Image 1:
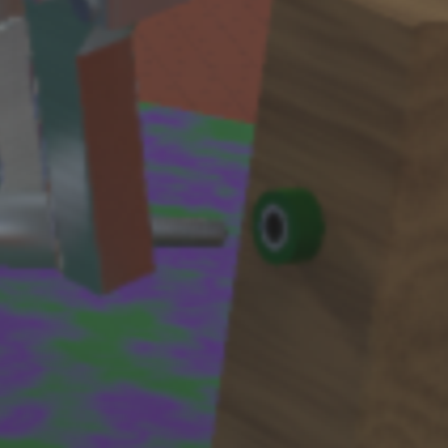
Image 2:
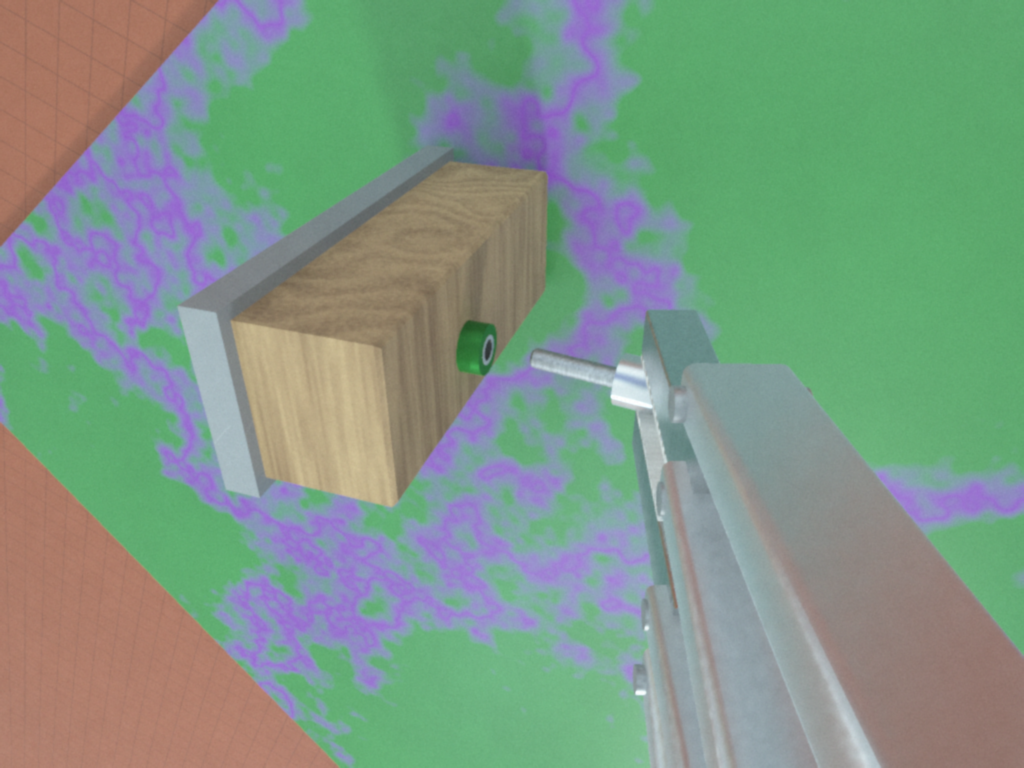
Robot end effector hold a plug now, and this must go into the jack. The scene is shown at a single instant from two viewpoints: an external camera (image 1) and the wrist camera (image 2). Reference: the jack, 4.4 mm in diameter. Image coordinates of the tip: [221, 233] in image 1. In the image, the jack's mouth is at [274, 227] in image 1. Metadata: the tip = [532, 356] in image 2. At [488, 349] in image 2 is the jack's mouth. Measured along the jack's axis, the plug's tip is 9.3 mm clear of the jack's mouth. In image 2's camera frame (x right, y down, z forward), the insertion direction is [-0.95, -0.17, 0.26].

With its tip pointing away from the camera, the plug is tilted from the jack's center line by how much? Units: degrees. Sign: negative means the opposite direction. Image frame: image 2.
+4
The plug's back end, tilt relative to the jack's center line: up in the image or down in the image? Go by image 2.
down
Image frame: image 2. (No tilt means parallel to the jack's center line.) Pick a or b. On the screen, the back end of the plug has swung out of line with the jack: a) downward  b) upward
a
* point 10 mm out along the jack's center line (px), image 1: [216, 233]
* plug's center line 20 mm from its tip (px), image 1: [102, 231]
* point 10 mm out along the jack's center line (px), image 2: [535, 358]
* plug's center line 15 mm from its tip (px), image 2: [604, 375]
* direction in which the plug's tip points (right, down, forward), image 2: [-0.92, -0.24, 0.32]
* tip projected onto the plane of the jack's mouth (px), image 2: [488, 349]
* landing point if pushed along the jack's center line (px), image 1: [274, 228]
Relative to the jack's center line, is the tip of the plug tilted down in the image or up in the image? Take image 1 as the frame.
down
